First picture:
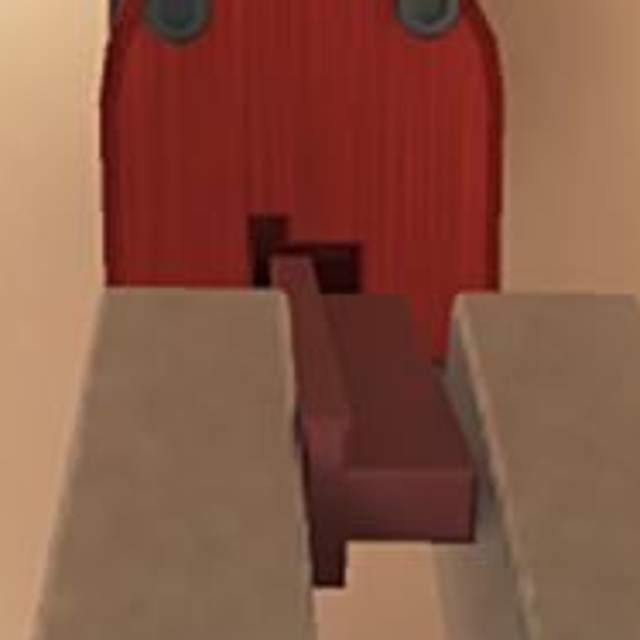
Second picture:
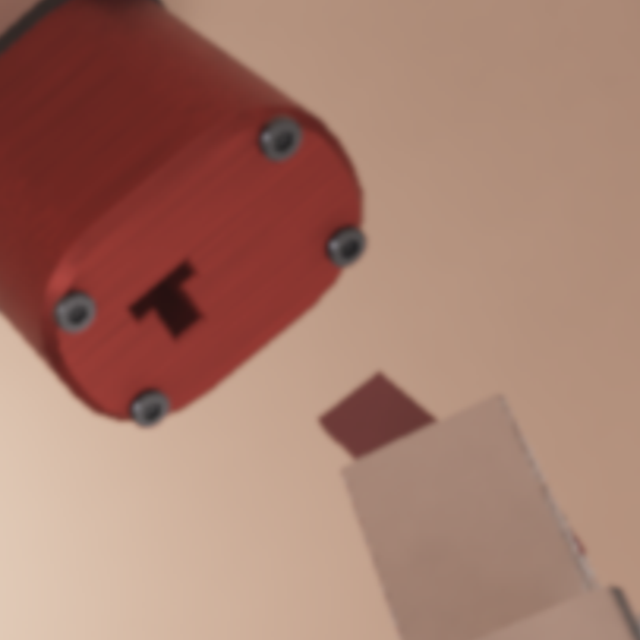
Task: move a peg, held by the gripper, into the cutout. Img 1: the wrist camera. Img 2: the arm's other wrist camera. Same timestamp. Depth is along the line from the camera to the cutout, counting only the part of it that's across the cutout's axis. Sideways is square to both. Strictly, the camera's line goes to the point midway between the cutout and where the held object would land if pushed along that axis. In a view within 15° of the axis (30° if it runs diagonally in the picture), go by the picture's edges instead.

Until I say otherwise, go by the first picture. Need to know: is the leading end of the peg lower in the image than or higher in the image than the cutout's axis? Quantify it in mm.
5 mm higher
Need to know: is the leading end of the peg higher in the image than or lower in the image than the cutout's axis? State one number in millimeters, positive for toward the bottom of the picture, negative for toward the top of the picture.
-5
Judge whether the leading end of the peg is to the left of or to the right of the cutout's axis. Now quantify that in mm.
0 mm
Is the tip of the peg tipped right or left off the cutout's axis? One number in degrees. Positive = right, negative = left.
0
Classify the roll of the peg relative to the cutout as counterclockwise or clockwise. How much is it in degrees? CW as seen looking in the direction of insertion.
2° clockwise
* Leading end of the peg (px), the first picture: (336, 320)
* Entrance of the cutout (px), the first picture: (307, 271)
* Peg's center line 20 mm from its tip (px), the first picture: (366, 428)
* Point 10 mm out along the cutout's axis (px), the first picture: (316, 307)
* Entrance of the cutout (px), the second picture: (174, 307)
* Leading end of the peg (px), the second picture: (360, 417)
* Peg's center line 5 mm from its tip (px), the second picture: (388, 442)
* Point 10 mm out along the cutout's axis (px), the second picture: (218, 350)
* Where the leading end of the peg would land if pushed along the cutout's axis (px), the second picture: (207, 278)
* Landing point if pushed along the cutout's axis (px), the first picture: (303, 207)
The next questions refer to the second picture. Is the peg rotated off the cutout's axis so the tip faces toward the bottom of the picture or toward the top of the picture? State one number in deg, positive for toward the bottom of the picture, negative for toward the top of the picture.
0
